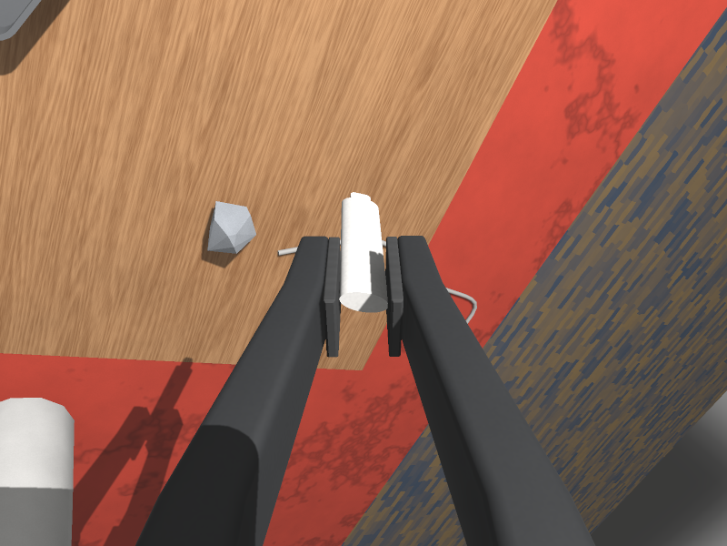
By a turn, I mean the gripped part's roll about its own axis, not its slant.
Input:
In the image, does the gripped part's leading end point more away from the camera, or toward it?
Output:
Away

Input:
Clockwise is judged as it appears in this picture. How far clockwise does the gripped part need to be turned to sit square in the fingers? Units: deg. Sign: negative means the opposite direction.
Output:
-14
